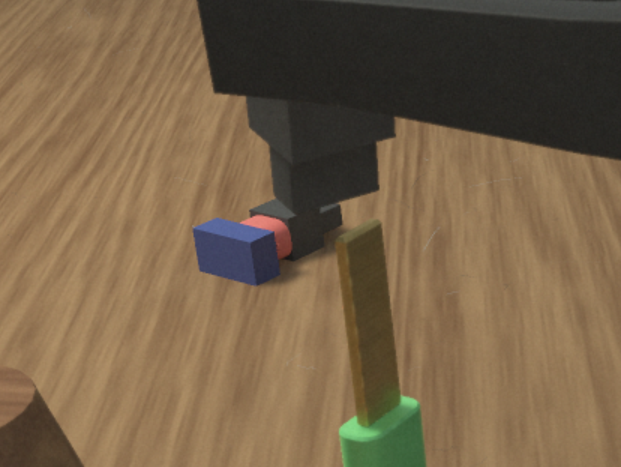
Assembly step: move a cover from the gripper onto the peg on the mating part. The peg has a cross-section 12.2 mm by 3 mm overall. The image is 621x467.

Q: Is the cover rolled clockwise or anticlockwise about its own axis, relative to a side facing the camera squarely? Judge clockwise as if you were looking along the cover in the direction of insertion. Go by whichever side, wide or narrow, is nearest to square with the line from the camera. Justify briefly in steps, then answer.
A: Across its lower end, its midline runs from [283, 205] to [369, 181]
Square to the camera, that would run from [278, 196] to [374, 190]
So it's rolled about 25° anticlockwise
Final answer: Anticlockwise
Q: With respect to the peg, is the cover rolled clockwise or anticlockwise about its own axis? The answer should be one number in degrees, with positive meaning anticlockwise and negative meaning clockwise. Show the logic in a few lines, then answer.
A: Across its lower end, its midline runs from [283, 205] to [369, 181]
Matched to the peg, that would run from [297, 213] to [355, 174]
So it's rolled about 25° clockwise
Final answer: -25
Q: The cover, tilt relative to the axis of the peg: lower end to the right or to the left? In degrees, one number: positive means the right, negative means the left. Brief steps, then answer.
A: Lower end at [326, 193]
10 mm back along its center line: [323, 148]
If it were straight, that would be at [321, 146]
The difference has a component of 2.2 px to the right
At about 5.18 px/mm, that's 2.2 / 5.18 = 0.4 mm
Its top leans asin(0.4 / 10) = 2° that way, so its lower end points to the left
Final answer: -2
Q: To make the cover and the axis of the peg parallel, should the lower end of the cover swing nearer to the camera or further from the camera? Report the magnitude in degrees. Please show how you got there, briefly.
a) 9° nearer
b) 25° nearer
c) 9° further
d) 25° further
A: Lower end at [326, 193]
10 mm back along its center line: [323, 148]
If it were straight, that would be at [321, 146]
The difference has a component of 2.4 px nearer to the camera
At about 1.57 px/mm, that's 2.4 / 1.57 = 1.5 mm
Its top leans asin(1.5 / 10) = 9° that way, so its lower end points further from the camera
Final answer: a
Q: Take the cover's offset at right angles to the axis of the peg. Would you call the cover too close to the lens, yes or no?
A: No
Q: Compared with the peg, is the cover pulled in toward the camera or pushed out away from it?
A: Pushed out
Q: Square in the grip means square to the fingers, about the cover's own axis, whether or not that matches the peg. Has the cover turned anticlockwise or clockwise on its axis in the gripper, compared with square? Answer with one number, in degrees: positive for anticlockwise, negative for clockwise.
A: -31
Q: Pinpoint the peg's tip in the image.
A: [357, 228]
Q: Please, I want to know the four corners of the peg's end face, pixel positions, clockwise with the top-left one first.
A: [337, 236], [370, 218], [377, 219], [344, 238]
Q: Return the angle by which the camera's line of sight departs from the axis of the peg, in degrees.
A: 69
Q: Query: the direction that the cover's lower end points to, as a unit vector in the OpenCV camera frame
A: [-0.06, 0.85, 0.52]
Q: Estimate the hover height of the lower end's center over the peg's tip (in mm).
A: 6.6
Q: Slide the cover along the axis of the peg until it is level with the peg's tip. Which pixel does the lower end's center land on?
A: [330, 224]
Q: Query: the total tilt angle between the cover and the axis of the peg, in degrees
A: 9
